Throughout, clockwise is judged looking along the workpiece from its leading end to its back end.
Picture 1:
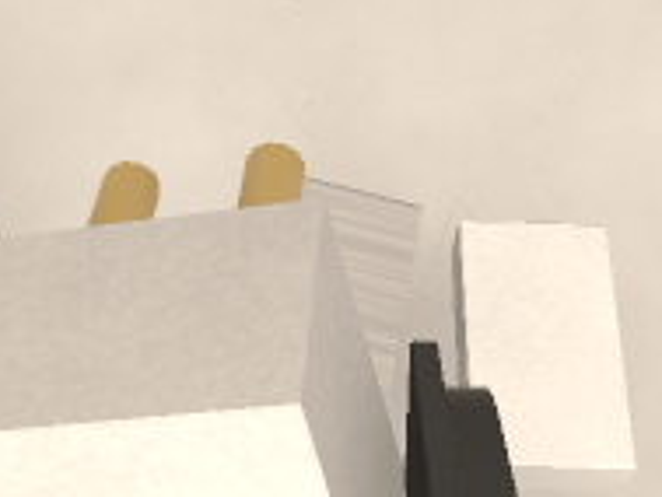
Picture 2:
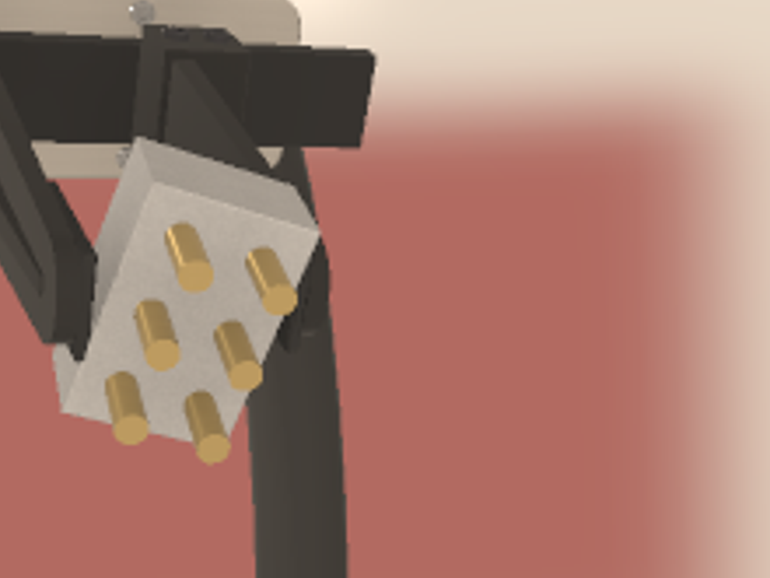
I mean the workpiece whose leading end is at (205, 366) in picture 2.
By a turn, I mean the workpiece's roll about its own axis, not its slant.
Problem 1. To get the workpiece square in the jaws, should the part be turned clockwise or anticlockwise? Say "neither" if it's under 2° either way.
anticlockwise
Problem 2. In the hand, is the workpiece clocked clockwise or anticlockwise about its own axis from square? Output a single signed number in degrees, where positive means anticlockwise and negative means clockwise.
-14
